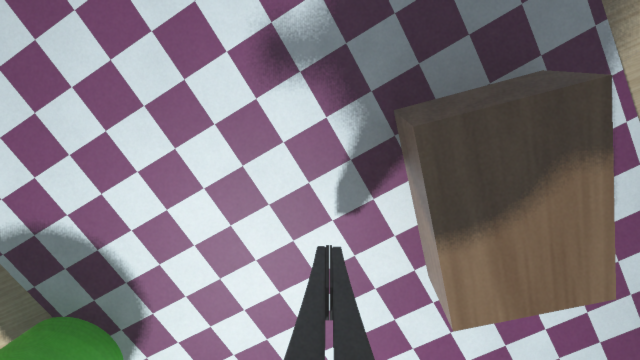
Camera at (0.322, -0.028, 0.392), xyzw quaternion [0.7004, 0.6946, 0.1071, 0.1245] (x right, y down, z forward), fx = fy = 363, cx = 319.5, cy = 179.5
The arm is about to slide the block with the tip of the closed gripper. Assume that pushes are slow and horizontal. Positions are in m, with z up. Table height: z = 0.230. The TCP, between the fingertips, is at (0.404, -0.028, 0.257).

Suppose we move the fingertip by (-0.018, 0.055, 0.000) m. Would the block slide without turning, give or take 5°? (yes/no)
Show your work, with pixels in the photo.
The push goes from (329, 259) to (464, 220).
In the photo, it goes mostly right.
The center of mass is at (498, 199). Projected to the push's height, it's at (506, 206).
The push's line passes through the center of mass.
Pushing right, through the center of mass, slides it with almost no turn.
Answer: yes

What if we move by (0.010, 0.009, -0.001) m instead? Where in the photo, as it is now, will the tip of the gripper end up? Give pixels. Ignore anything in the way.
(349, 277)

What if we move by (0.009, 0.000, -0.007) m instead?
(328, 267)

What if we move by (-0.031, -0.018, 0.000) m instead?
(283, 191)

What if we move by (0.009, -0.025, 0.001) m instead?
(272, 280)
